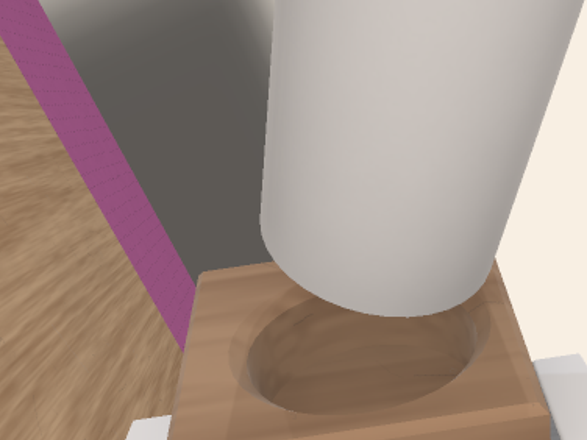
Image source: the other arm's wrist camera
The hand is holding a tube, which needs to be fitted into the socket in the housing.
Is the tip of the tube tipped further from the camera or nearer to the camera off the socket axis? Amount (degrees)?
further, 14°
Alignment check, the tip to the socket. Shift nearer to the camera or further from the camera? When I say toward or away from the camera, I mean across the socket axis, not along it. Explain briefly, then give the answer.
Tip at [379, 232], socket at [359, 332]
Gap along the axis ≈ 10.8 mm
Pushed straight in, it lands at [390, 301]
Its miss has a component of 24.8 px further from the camera
Scale that way ≈ 3.81 px/mm
Offset = 24.8 / 3.81 = 6.5 mm
=> nearer
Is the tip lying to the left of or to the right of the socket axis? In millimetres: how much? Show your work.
Tip at [379, 232], socket at [359, 332]
Gap along the axis ≈ 10.8 mm
Pushed straight in, it lands at [390, 301]
Its miss has a component of 35.6 px to the right
Scale that way ≈ 7.18 px/mm
Offset = 35.6 / 7.18 = 5.0 mm
=> right, 5.0 mm
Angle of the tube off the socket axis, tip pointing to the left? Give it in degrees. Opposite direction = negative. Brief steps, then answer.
Tip at [379, 232]
20 mm back along its center line: [407, 98]
If it were straight, that would be at [355, 80]
The difference has a component of 46.8 px to the right
At about 8.48 px/mm, that's 46.8 / 8.48 = 5.5 mm
Its rear end leans asin(5.5 / 20) = 16° that way, so its tip points to the left
=> 16
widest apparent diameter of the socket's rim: 235 px
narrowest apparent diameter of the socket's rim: 127 px
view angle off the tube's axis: 51°
